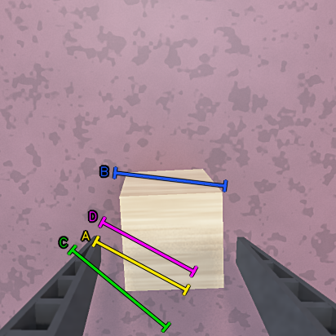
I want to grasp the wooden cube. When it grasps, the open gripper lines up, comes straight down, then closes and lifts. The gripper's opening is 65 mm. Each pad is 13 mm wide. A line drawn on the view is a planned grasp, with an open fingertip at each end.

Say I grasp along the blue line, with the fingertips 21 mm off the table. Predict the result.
It's held firmly, and lifts cleanly.
